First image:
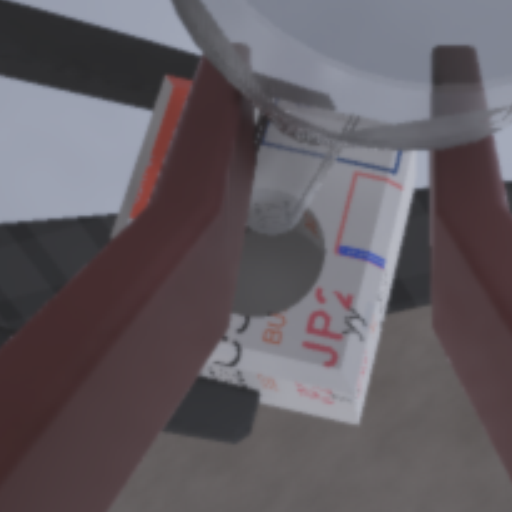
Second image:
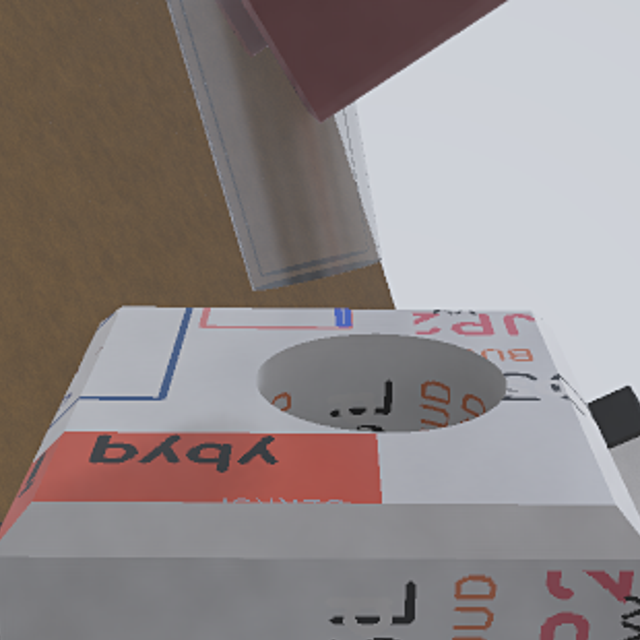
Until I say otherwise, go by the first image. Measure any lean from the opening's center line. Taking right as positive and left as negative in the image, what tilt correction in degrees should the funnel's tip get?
19.0°

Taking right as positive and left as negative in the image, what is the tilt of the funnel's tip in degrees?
-19.0°

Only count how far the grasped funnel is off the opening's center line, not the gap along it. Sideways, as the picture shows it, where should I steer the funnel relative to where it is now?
Further left

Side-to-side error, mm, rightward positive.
3 mm

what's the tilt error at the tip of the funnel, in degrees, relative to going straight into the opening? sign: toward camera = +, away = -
+4.8°

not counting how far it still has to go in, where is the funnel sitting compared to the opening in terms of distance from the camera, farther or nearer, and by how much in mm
farther, 4 mm
